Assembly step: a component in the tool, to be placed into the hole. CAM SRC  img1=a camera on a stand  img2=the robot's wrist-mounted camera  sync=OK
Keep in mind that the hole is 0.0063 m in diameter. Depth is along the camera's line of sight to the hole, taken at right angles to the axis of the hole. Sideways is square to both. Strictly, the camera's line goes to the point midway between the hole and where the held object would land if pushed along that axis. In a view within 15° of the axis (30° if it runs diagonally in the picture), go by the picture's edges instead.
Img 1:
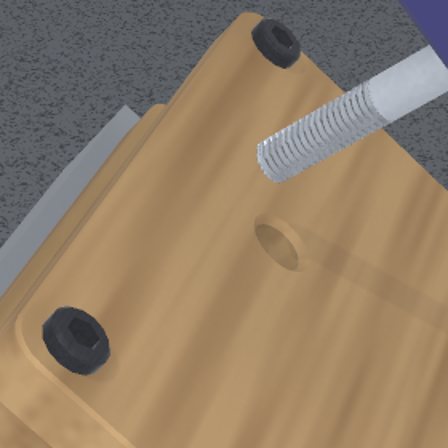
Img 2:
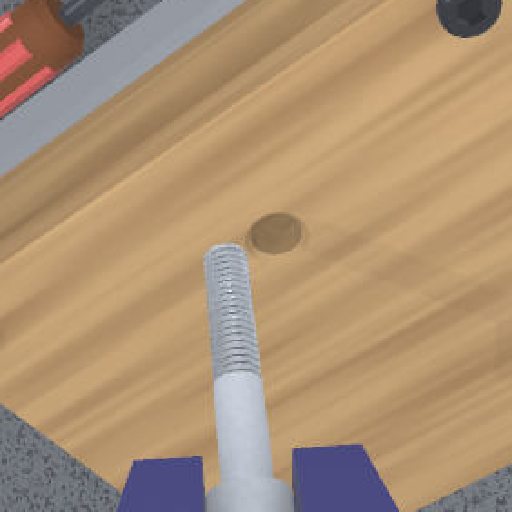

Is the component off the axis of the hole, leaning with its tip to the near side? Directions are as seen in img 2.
yes
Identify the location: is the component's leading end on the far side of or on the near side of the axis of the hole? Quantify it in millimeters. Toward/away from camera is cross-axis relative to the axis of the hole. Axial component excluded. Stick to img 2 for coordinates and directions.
near side, 5 mm
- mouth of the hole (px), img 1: [281, 242]
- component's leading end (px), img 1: [271, 162]
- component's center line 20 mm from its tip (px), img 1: [419, 78]
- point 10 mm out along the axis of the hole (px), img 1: [342, 187]
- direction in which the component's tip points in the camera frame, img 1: [-0.72, 0.33, 0.61]
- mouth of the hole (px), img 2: [277, 239]
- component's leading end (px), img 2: [225, 255]
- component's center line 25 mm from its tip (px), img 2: [247, 482]
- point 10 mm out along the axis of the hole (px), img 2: [287, 295]
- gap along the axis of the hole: 8 mm
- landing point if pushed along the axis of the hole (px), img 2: [221, 213]
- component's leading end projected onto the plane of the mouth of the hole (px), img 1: [224, 207]
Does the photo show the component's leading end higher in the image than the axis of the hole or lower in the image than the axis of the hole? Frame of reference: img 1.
higher
